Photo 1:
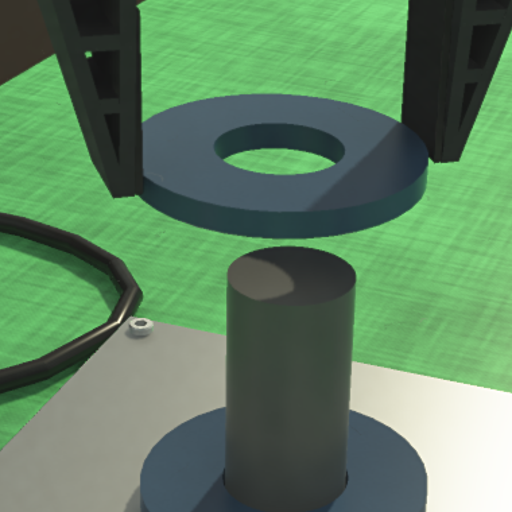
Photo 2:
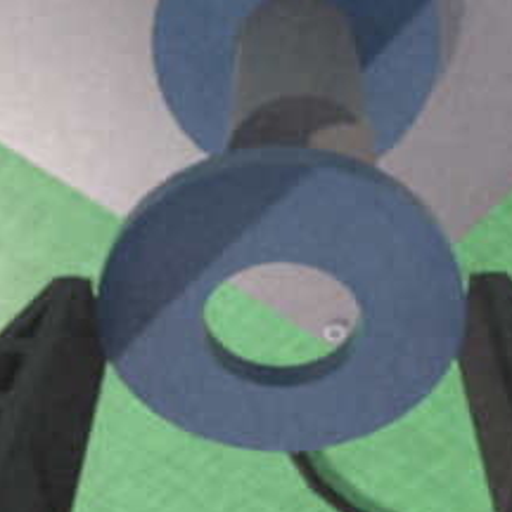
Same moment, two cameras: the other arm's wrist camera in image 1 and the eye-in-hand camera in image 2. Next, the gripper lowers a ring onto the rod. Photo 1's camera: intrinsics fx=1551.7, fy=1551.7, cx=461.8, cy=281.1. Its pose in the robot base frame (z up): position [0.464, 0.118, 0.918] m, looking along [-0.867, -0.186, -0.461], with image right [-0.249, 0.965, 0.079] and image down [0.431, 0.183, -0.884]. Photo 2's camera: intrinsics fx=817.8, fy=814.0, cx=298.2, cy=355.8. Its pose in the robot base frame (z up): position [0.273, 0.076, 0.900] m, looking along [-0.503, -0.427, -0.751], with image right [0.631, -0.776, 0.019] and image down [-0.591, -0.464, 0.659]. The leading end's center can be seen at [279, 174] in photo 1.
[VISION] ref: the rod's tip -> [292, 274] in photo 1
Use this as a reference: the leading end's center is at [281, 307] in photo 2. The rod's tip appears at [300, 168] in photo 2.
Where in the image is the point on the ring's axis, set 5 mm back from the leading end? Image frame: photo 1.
[279, 149]

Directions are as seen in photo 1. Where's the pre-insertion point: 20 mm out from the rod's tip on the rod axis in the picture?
[295, 173]

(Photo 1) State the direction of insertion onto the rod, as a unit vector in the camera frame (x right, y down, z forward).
[-0.08, 0.88, 0.46]

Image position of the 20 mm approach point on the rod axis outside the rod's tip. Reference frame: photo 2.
[304, 240]

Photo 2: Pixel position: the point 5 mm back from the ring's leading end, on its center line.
[281, 327]

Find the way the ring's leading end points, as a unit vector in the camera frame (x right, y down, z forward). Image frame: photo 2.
[-0.02, -0.66, 0.75]

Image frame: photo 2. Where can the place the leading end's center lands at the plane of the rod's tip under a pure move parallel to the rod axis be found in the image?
[281, 264]

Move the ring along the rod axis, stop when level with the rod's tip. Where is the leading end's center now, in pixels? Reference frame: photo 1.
[277, 231]

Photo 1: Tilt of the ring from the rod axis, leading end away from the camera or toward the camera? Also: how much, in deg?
0 degrees

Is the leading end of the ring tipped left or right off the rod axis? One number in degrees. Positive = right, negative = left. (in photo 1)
0

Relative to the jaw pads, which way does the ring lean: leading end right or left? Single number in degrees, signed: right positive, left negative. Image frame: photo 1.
0

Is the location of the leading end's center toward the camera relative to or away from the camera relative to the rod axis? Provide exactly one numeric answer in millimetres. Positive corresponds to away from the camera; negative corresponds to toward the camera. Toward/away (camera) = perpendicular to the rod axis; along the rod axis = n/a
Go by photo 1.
18

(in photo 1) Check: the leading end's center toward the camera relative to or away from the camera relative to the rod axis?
away

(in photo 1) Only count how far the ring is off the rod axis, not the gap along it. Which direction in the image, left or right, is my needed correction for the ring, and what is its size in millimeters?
Right, 3 mm

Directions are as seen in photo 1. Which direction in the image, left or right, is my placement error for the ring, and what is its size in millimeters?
Left, 3 mm
